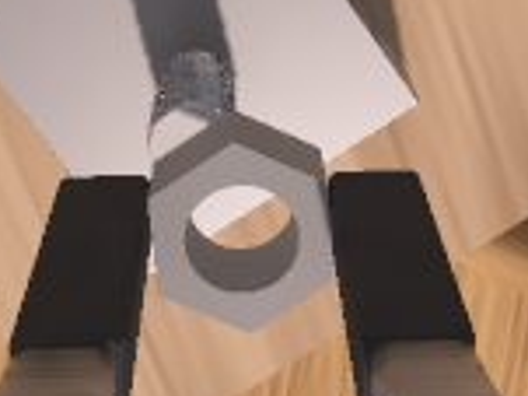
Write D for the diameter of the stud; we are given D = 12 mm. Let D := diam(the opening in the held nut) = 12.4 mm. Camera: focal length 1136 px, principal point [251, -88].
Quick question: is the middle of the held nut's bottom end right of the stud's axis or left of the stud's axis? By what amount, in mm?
Right, 6 mm
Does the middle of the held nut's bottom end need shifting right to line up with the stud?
No
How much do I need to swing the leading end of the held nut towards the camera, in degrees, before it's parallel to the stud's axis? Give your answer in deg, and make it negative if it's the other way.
3
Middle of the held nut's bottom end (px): [240, 198]
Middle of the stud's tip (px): [193, 147]
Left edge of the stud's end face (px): [147, 146]
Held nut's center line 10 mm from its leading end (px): [242, 239]
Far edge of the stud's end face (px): [192, 189]
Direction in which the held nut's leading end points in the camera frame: [-0.02, -0.18, 0.98]
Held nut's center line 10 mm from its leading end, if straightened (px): [241, 243]
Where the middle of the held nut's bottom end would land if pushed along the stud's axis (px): [240, 154]
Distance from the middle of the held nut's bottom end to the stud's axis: 6 mm
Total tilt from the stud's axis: 3°
